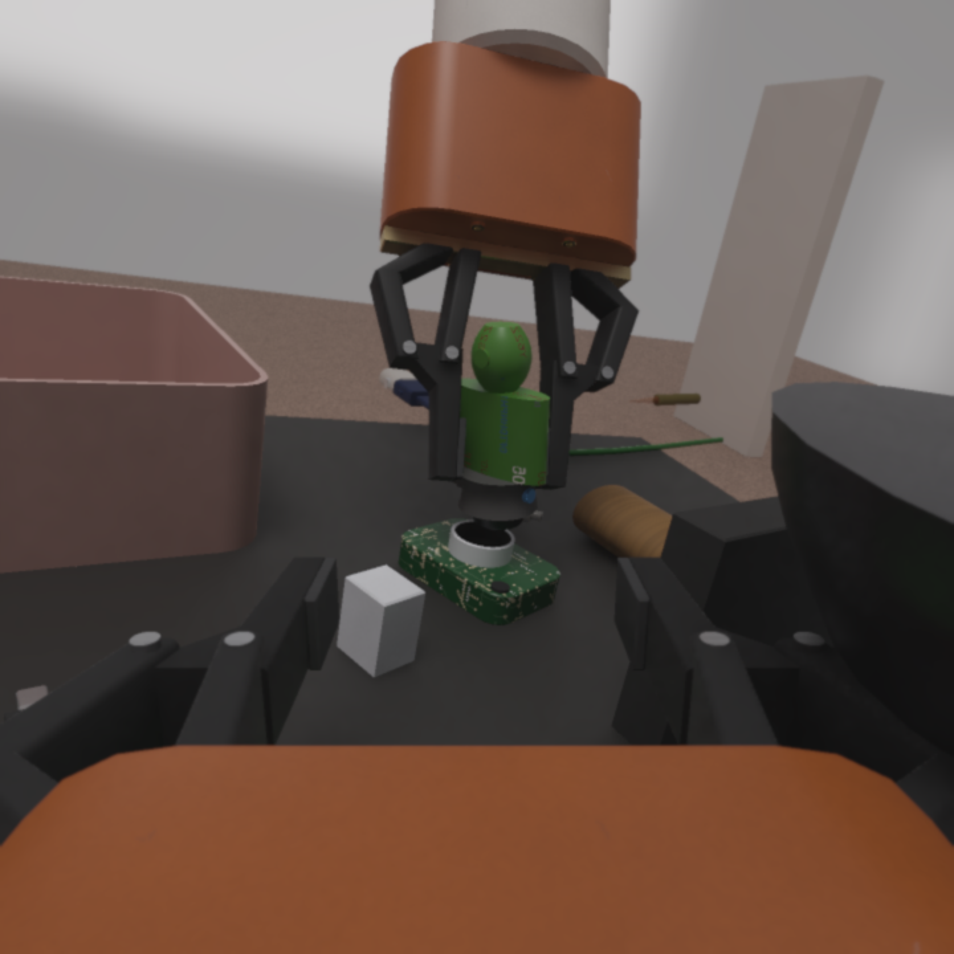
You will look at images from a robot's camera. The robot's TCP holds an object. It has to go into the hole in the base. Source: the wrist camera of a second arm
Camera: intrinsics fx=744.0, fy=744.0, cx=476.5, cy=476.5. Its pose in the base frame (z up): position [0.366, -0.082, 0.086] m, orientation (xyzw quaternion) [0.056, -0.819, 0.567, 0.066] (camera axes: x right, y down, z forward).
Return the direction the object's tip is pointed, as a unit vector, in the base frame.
[-0.16, -0.01, -0.99]
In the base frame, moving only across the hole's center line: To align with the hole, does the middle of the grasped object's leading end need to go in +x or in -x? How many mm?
4 mm +x
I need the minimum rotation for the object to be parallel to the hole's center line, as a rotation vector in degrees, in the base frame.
[1, -9, 0]
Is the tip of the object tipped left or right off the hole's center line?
Right
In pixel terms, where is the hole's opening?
[483, 534]
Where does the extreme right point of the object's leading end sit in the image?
[522, 521]
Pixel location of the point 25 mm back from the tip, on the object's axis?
[499, 456]
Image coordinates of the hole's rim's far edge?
[485, 522]
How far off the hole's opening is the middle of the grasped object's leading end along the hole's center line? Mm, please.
6 mm
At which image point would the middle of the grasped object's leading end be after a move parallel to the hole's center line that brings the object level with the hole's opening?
[494, 534]
